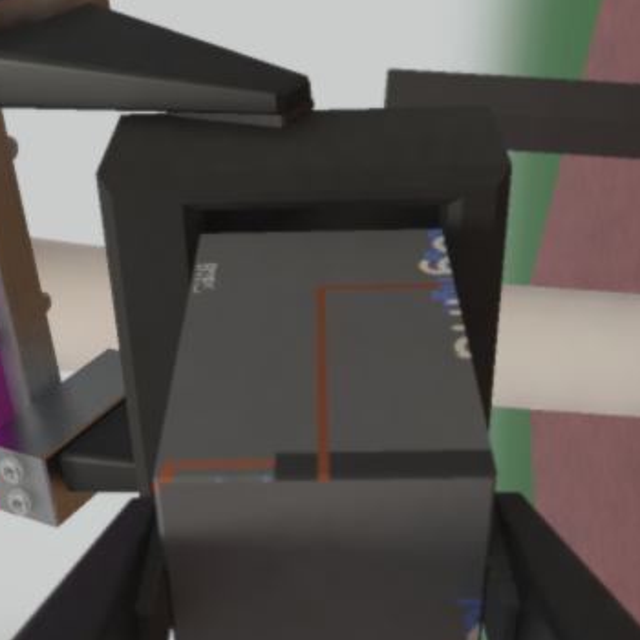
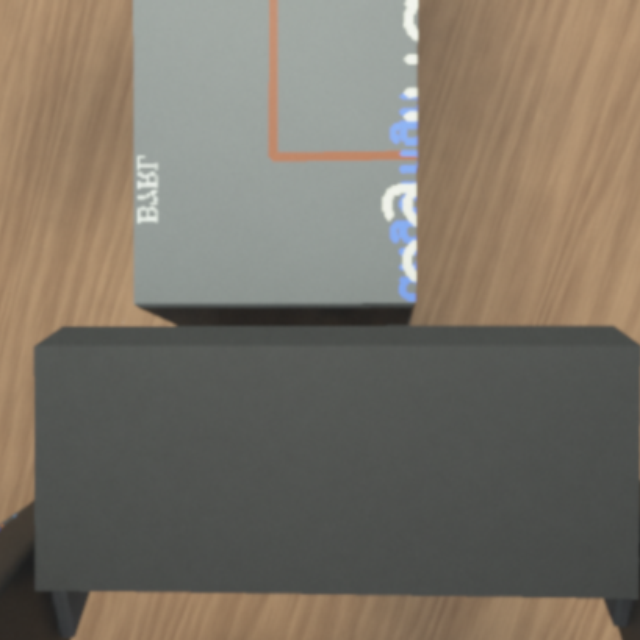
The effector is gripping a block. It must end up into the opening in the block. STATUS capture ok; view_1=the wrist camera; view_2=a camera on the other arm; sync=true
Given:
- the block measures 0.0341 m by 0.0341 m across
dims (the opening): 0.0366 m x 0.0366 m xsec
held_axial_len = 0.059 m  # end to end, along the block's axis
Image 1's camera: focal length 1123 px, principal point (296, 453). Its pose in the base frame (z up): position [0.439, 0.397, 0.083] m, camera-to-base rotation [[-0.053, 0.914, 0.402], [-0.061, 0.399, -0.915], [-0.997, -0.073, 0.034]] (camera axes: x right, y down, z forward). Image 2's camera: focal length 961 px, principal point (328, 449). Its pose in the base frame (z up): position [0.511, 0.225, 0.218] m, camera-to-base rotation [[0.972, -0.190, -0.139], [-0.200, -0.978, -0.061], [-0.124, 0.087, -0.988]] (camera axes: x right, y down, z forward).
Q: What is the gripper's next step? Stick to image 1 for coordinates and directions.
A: It's lined up and straight, so push it straight in.
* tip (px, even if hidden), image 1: (322, 335)
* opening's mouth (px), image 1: (323, 324)
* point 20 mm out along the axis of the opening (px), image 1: (324, 393)
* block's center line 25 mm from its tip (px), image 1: (323, 428)
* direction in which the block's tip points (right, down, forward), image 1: [0.01, -0.57, 0.82]
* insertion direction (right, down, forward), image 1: [0.01, -0.57, 0.82]
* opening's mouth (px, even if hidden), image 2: (288, 347)
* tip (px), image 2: (287, 321)
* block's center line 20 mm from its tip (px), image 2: (288, 175)
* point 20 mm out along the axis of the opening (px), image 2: (288, 202)
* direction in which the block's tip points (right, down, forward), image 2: [0.00, 1.00, 0.03]
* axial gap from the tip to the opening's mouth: 3.6 mm
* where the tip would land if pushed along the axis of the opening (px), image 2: (287, 347)
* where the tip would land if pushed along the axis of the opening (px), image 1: (322, 324)
